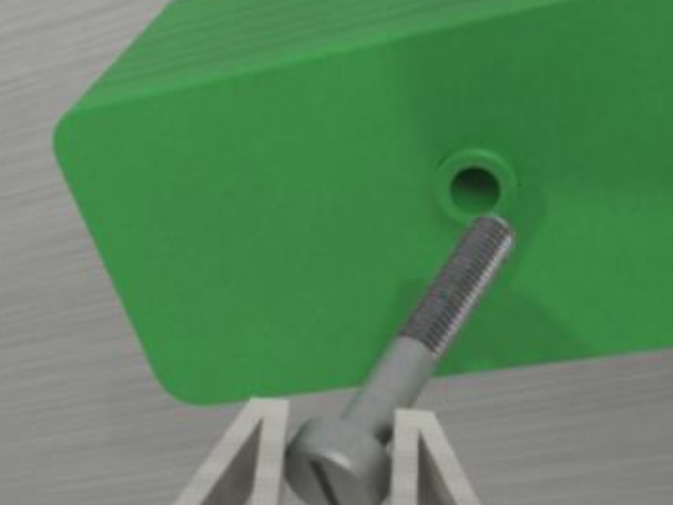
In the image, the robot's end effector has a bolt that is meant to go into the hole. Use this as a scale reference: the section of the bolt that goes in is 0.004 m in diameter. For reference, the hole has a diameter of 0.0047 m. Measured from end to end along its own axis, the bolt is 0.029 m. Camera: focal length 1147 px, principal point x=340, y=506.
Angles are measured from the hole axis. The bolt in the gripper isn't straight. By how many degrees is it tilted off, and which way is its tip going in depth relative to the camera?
14°, tip toward the camera

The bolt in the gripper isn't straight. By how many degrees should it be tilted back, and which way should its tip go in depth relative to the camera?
14°, tip away from the camera

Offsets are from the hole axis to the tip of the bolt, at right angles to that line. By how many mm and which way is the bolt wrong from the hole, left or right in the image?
2 mm right

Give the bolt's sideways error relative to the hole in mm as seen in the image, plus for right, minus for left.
+2 mm

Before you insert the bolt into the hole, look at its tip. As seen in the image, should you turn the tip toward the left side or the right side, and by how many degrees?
The left side, 14 degrees

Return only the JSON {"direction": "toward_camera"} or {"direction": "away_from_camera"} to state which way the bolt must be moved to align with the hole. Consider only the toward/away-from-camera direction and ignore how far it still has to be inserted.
{"direction": "away_from_camera"}

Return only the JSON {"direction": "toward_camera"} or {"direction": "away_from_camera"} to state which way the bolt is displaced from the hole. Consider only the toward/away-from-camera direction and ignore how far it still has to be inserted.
{"direction": "toward_camera"}
